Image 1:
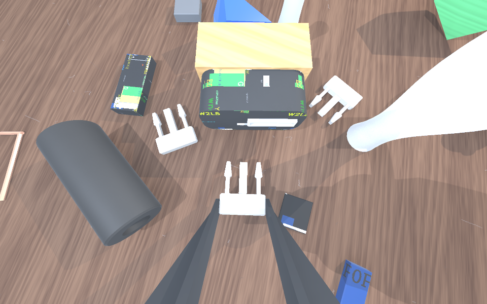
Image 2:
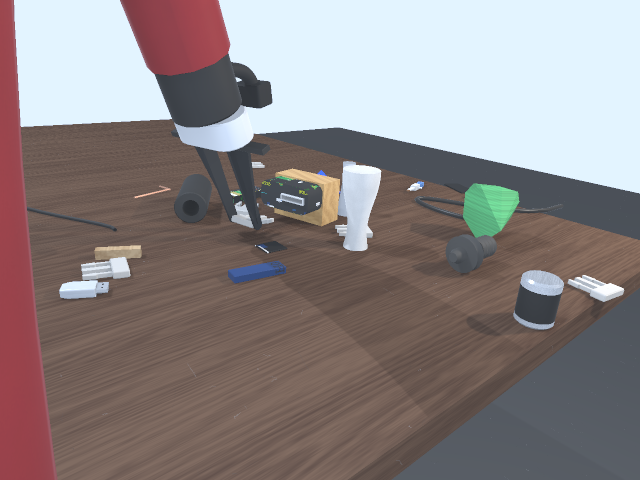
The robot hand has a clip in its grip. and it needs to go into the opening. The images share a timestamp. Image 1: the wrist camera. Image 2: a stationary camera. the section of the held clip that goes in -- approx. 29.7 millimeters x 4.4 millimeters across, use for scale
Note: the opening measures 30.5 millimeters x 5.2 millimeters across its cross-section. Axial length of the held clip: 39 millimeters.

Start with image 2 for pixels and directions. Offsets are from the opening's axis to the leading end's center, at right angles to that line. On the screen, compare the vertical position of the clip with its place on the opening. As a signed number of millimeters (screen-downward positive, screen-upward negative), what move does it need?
-10 mm
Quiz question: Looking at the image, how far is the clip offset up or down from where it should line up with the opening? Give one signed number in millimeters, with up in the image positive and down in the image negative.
-10 mm
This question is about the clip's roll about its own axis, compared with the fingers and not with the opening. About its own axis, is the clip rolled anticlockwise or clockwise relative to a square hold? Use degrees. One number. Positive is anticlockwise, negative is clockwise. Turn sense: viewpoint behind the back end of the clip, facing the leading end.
-0.1
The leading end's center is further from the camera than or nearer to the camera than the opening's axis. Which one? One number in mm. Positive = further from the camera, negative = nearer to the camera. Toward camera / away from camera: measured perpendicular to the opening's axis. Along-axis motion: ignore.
27
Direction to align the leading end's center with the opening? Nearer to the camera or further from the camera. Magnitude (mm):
nearer, 27 mm
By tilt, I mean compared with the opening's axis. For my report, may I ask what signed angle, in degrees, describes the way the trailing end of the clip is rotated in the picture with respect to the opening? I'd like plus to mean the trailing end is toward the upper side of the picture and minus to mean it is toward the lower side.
+6.0°
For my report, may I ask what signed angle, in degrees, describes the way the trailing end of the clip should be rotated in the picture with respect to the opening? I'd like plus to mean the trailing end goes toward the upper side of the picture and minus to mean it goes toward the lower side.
-6.0°
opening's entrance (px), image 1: (271, 124)
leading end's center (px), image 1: (243, 162)
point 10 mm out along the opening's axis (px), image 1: (272, 138)
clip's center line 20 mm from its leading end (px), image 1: (242, 187)
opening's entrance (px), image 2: (291, 199)
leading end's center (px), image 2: (265, 217)
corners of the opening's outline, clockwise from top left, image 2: (281, 194), (302, 200), (301, 204), (281, 198)
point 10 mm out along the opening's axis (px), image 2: (286, 201)
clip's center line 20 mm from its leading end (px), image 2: (253, 219)
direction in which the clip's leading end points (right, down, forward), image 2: [0.58, -0.16, 0.80]
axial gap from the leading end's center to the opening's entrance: 24 mm
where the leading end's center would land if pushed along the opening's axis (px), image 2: (278, 213)
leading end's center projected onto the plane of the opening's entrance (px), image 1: (243, 134)
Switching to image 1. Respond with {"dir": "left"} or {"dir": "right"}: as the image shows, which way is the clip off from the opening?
{"dir": "left"}
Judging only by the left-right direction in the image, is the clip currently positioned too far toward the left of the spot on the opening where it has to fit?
Yes
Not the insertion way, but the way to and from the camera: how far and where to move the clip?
19 mm closer to the camera
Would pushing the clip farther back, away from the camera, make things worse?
Yes
